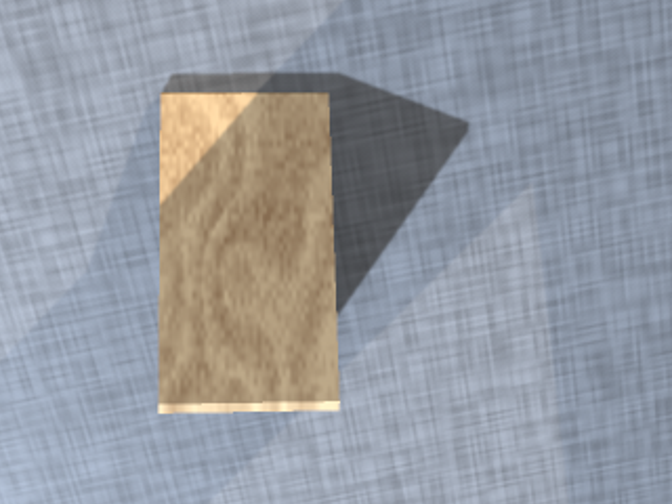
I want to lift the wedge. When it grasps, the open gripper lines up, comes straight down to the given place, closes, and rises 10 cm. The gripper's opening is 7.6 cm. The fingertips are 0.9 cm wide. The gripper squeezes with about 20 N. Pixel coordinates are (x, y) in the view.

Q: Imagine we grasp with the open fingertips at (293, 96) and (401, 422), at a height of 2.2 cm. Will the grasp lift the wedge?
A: No
